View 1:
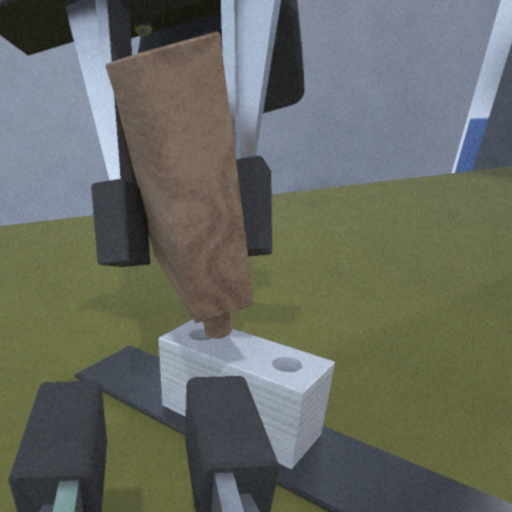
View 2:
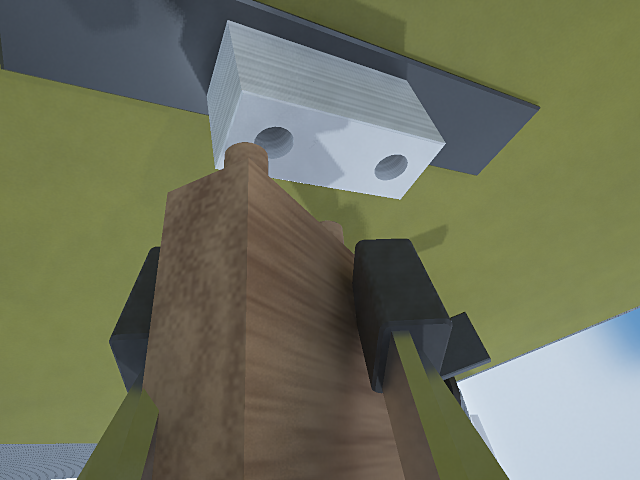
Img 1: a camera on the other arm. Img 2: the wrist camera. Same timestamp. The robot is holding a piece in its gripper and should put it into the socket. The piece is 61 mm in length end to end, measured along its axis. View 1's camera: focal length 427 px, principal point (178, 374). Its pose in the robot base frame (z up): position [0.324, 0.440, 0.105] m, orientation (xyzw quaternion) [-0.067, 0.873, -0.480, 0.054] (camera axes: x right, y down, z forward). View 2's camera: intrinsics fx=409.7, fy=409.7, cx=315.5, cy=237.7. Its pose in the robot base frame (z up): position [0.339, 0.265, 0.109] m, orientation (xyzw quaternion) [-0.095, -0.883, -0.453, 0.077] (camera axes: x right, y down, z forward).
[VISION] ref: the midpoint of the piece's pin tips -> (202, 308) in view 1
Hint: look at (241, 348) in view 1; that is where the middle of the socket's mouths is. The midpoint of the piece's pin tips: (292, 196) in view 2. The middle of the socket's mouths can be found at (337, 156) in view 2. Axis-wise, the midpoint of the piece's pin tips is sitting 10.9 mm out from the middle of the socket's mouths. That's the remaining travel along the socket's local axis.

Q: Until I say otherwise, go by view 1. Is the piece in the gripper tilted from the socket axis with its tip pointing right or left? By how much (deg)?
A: right, 10°
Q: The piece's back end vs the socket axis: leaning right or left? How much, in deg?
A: left, 10°
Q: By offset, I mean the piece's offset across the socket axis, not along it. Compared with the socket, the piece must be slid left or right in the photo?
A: Right
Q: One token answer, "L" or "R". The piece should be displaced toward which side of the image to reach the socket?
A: R
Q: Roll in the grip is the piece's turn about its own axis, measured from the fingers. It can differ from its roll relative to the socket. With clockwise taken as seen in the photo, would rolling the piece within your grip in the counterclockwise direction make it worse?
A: Yes
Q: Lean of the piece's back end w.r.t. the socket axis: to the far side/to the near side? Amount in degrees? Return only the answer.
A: near side, 6°
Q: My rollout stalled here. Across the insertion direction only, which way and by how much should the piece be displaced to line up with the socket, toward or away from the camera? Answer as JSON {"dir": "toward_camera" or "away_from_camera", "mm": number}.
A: {"dir": "toward_camera", "mm": 3.8}
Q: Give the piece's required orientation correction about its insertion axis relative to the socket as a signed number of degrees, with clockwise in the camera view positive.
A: -36°
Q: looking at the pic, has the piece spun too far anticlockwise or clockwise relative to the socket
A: clockwise
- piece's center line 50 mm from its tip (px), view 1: (162, 112)
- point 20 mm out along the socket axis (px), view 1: (245, 283)
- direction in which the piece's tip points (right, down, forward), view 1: [0.21, 0.77, 0.59]
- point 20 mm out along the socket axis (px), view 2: (363, 226)
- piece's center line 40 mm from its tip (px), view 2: (302, 416)
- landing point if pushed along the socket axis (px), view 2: (282, 158)
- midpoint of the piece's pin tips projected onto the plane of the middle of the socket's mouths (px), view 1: (202, 341)
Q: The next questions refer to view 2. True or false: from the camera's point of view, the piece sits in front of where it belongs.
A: True
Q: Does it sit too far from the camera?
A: No.
